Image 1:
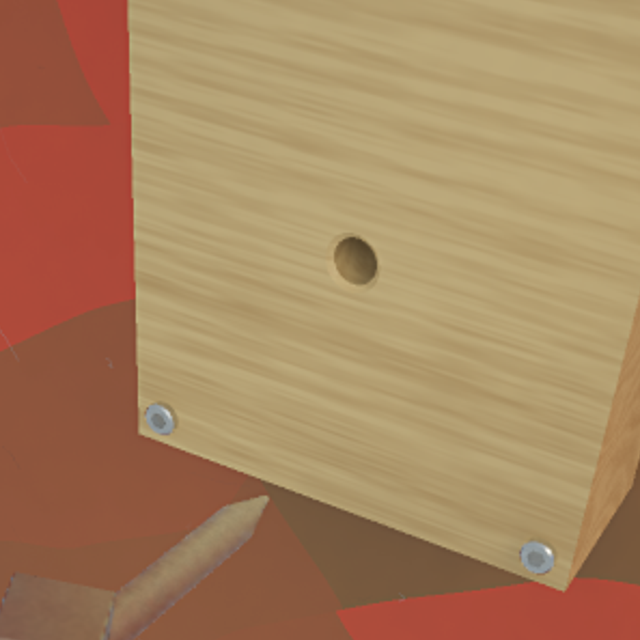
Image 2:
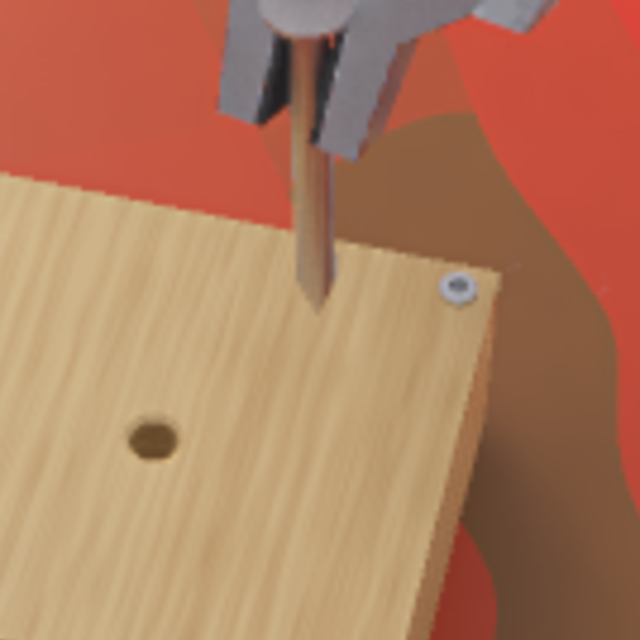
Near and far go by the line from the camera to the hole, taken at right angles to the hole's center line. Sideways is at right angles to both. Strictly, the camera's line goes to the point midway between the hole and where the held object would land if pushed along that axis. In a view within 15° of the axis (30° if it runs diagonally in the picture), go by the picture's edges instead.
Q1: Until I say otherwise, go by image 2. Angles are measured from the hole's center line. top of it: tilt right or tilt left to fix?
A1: right

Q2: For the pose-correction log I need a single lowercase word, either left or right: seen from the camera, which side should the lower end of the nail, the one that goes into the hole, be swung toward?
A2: left

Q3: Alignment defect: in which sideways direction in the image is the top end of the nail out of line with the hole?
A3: Left

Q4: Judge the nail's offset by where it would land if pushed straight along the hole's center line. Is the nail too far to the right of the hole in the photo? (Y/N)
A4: Y

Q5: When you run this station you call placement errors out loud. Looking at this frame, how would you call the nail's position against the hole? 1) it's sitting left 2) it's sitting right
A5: 2
